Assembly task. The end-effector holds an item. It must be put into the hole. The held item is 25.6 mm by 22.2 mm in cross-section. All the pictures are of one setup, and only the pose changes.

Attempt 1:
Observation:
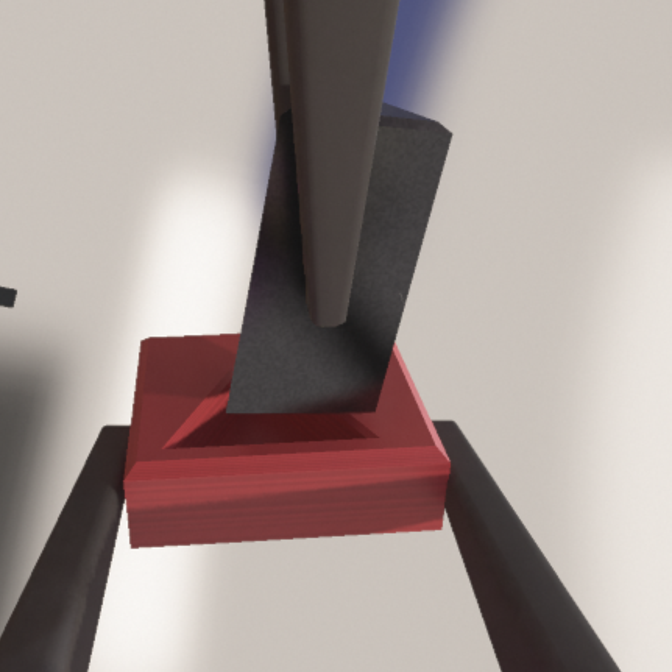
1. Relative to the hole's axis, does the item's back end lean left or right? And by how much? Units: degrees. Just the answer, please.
10 degrees right

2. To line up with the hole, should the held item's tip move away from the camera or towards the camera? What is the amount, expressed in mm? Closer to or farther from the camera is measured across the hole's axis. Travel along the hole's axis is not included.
0.6 mm towards

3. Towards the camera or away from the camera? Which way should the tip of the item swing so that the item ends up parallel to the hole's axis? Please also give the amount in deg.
2 degrees away

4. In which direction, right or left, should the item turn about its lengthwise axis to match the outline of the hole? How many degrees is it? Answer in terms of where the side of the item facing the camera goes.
8 degrees left

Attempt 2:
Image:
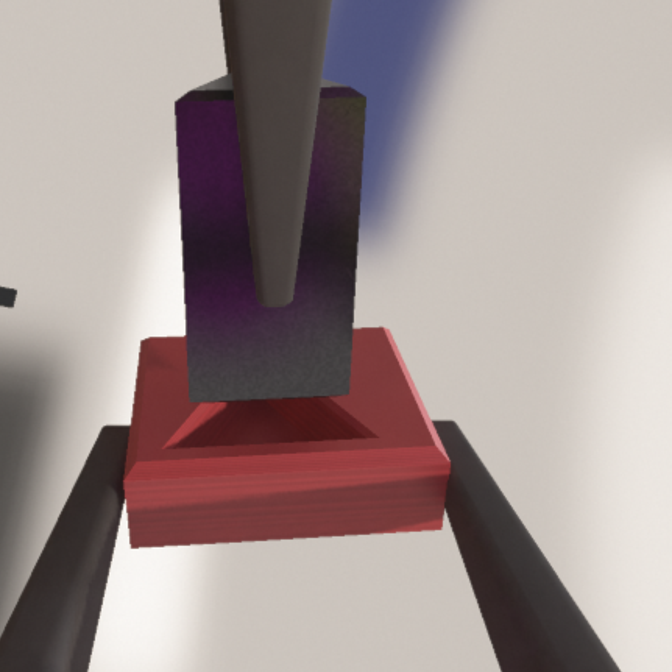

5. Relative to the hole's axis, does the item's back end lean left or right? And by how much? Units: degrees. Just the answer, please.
0 degrees

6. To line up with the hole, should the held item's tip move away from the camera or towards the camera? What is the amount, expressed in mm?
0.0 mm

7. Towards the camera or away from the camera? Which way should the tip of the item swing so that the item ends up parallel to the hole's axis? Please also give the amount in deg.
0 degrees

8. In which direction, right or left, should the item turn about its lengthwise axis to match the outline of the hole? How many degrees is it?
0 degrees

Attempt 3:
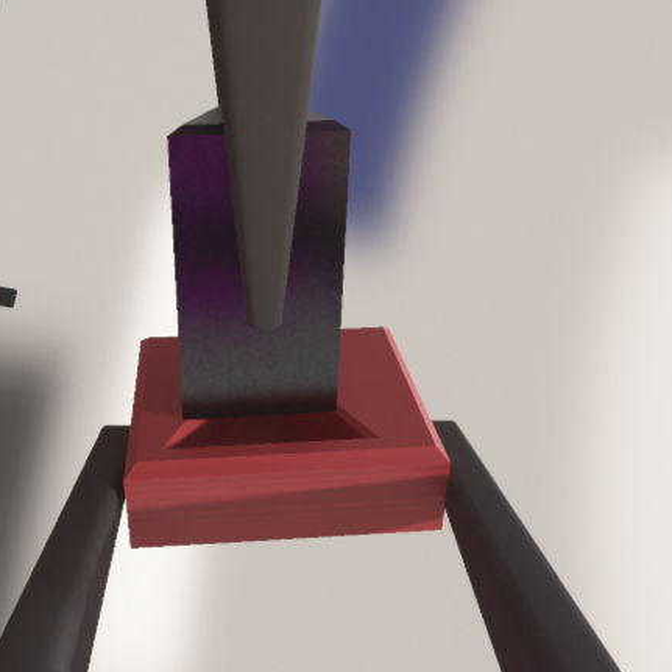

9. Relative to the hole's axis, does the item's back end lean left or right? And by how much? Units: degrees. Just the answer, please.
0 degrees

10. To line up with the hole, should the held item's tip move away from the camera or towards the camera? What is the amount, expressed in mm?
2.5 mm towards

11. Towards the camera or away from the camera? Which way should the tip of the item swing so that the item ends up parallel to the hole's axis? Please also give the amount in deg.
0 degrees

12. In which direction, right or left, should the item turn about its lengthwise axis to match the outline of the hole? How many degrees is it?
1 degree left
